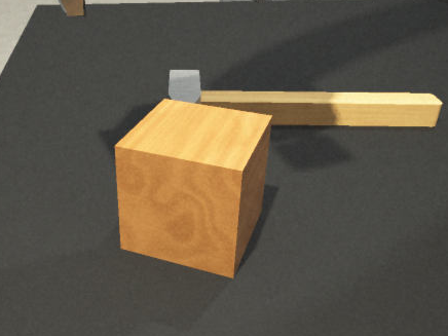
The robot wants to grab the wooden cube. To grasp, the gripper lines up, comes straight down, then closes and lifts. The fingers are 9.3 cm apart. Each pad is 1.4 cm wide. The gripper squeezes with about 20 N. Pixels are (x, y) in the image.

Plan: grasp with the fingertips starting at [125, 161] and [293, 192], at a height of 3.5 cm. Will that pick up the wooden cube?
Yes.
